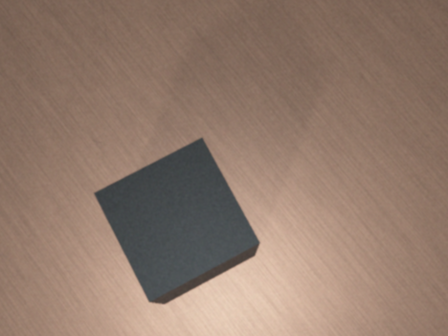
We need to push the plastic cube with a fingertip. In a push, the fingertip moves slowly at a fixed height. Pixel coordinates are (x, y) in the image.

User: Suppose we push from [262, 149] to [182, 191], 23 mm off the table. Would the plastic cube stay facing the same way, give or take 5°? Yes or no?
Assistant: No
